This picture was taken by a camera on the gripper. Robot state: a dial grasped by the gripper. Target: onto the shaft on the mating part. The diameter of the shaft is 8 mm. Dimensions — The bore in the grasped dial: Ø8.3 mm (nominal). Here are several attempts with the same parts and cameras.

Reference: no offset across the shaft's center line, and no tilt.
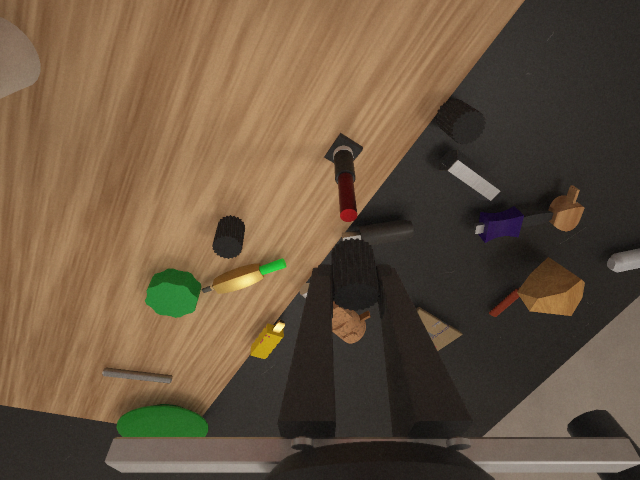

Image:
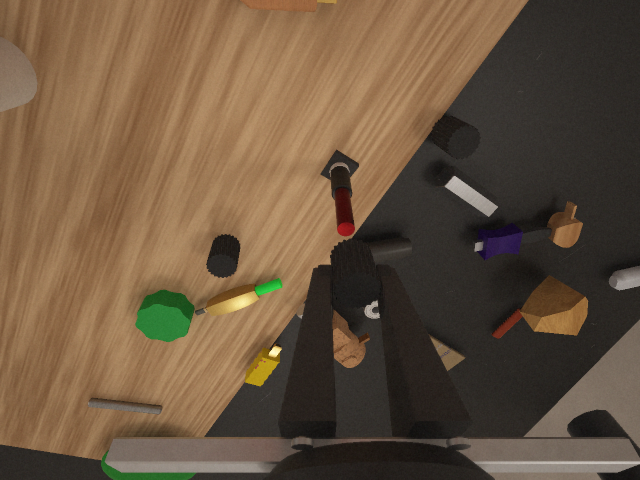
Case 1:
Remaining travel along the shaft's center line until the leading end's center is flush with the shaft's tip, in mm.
16.4 mm

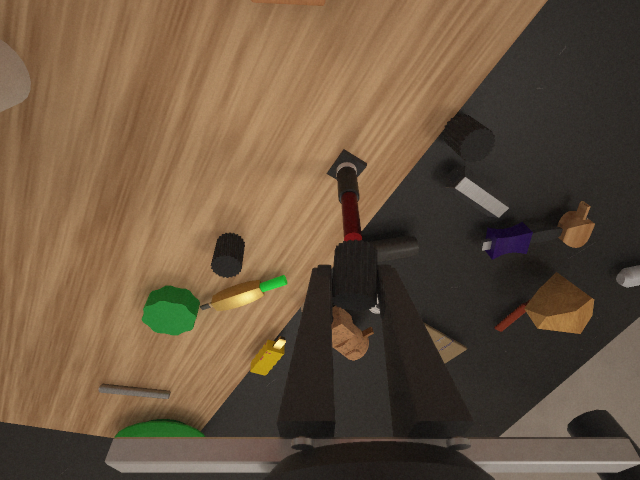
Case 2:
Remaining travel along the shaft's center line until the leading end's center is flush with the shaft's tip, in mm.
11.6 mm

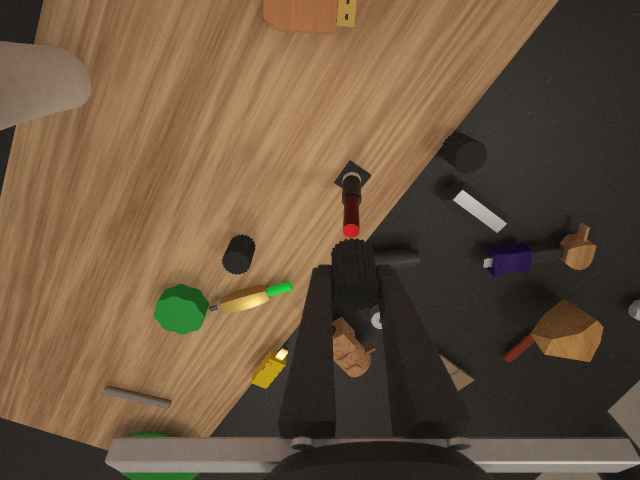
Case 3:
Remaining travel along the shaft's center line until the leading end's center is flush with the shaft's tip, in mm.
24.1 mm

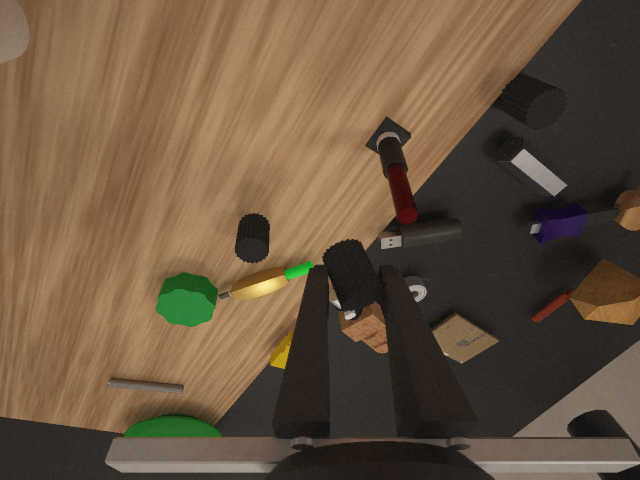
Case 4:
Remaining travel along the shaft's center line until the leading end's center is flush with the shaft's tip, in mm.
3.7 mm

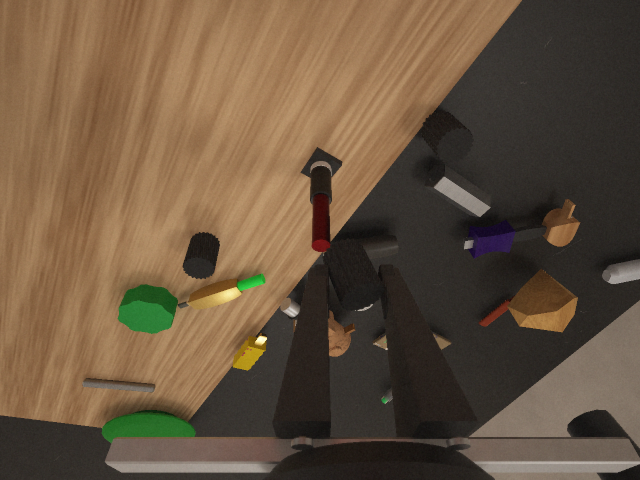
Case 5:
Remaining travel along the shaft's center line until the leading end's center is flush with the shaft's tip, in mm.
5.5 mm

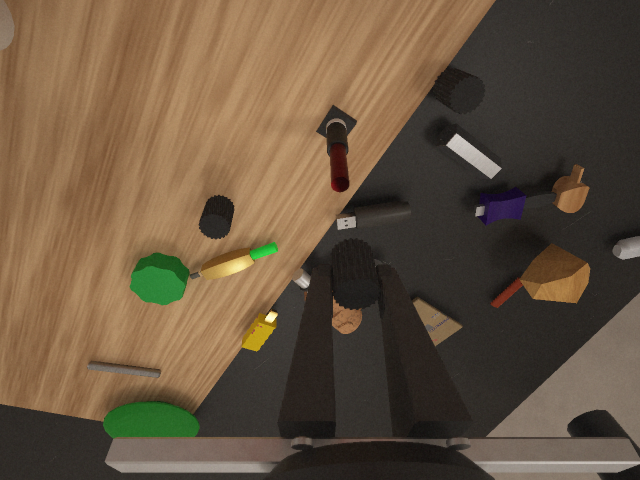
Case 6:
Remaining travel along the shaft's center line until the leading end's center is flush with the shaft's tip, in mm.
25.0 mm

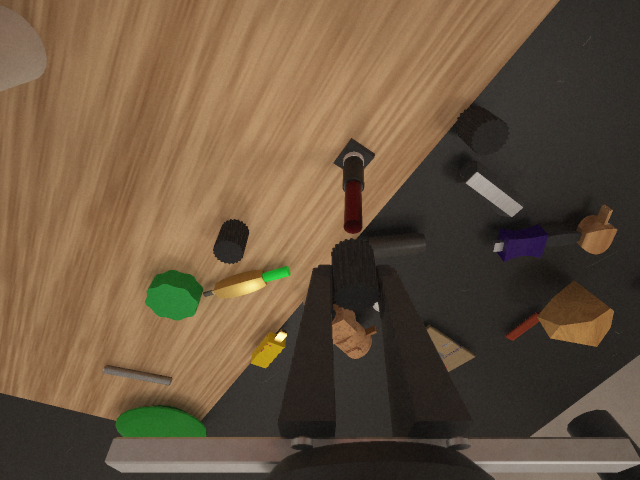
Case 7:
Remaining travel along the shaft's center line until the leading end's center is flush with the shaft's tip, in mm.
11.7 mm
